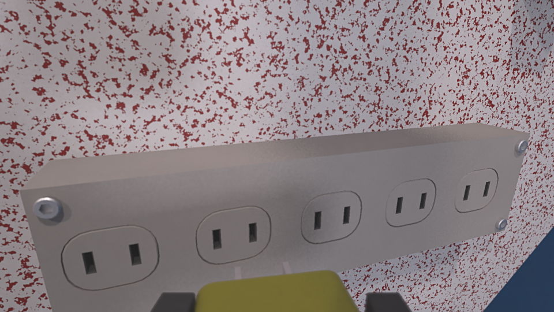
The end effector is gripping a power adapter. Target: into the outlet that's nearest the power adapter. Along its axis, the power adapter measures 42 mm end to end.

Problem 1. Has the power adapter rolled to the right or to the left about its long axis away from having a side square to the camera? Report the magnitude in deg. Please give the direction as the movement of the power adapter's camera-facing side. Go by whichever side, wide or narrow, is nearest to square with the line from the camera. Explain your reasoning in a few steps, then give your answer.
Across its tip, its midline runs from [235, 276] to [287, 271]
Square to the camera, that would run from [235, 280] to [287, 267]
So it's rolled about 8° to the right
=> 8 degrees right
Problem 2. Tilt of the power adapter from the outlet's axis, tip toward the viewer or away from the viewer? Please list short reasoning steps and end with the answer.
Tip at [261, 273]
10 mm back along its center line: [266, 298]
If it were straight, that would be at [274, 299]
The difference has a component of 4.3 px toward the viewer
At about 3.14 px/mm, that's 4.3 / 3.14 = 1.4 mm
Its tail end leans asin(1.4 / 10) = 8° that way, so its tip points away from the viewer
=> Away
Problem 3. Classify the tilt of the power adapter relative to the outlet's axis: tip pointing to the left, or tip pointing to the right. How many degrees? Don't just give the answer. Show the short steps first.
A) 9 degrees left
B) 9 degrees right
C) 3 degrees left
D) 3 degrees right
Tip at [261, 273]
10 mm back along its center line: [266, 298]
If it were straight, that would be at [274, 299]
The difference has a component of 6.5 px to the left
At about 4.27 px/mm, that's 6.5 / 4.27 = 1.5 mm
Its tail end leans asin(1.5 / 10) = 9° that way, so its tip points to the right
=> B
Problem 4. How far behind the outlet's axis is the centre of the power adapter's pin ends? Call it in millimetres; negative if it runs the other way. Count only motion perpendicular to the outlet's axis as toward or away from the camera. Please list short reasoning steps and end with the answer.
Tip at [261, 273], outlet at [235, 235]
Gap along the axis ≈ 26.6 mm
Pushed straight in, it lands at [238, 225]
Its miss has a component of 7.4 px toward the viewer
Scale that way ≈ 2.45 px/mm
Offset = 7.4 / 2.45 = 3.0 mm
=> -3.0
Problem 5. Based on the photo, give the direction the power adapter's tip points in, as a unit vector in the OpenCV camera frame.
[-0.16, -0.23, 0.96]
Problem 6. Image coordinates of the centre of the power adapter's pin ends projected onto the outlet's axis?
[257, 286]
